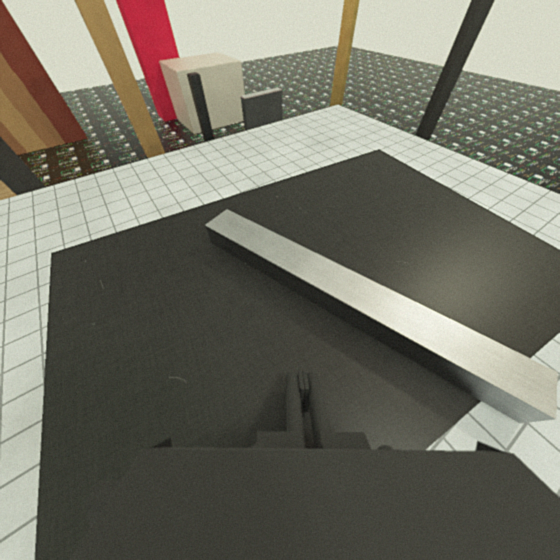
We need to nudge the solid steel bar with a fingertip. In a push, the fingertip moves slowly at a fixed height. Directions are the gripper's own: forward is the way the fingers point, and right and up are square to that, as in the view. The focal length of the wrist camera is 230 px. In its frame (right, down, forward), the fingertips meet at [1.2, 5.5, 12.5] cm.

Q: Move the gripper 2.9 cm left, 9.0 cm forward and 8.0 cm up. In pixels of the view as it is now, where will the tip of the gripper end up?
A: [261, 231]

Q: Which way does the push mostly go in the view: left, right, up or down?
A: up

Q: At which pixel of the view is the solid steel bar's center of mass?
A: [337, 290]

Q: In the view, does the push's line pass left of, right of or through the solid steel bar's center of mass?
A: Left of it

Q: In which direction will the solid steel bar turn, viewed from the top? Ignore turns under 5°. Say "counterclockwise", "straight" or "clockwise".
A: clockwise
